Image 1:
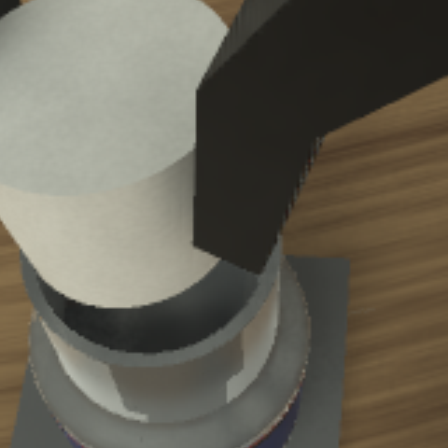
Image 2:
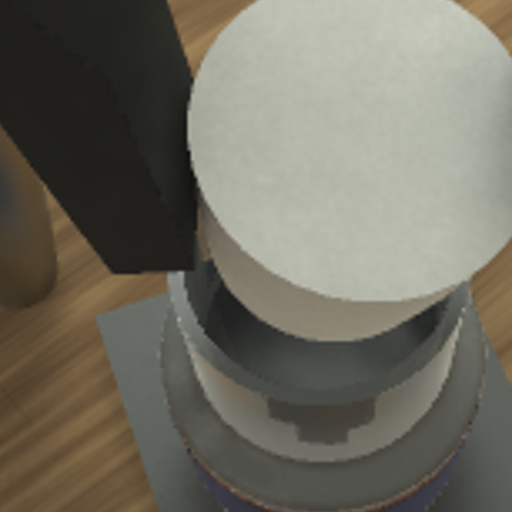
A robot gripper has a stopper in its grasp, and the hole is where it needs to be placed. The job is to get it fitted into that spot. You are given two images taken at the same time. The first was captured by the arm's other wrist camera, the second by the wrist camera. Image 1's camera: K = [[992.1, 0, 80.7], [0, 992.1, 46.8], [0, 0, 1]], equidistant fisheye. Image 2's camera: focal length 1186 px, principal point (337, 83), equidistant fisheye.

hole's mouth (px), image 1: (149, 242)
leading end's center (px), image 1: (129, 215)
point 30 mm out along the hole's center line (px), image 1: (121, 109)
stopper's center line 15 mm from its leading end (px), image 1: (105, 131)
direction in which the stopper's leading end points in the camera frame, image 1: [0.21, 0.72, 0.67]
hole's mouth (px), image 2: (319, 258)
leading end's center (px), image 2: (331, 219)
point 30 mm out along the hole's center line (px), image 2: (313, 117)
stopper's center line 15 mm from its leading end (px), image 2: (353, 165)
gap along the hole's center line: 7.8 mm
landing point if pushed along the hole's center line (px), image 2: (331, 251)
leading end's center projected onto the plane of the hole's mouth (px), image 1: (136, 244)
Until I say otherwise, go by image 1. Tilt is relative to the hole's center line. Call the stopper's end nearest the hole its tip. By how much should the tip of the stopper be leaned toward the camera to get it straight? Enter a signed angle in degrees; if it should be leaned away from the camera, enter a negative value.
-9.8°
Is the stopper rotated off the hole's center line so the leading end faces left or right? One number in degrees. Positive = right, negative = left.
2.1
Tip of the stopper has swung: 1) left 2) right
2
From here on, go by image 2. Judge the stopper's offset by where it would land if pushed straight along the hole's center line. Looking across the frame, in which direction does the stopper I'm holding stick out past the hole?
To the right.
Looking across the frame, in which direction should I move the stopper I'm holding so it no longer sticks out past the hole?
To the left.
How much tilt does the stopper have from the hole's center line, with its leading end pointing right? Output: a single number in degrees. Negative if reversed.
-7.7
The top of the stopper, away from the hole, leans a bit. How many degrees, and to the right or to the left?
7.7° to the right
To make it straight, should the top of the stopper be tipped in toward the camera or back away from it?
It should be tipped 6.4 degrees back away from the camera.
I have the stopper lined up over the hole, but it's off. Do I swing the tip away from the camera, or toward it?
Toward the camera.
